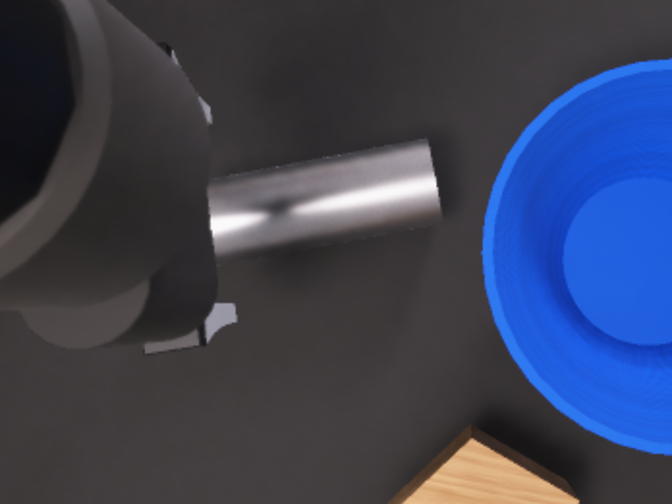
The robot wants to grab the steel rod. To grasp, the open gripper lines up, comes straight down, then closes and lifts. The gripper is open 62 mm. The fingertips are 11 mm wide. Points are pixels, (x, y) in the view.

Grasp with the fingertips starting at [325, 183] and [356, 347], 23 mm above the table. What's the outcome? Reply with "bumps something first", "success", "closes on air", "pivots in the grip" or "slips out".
bumps something first
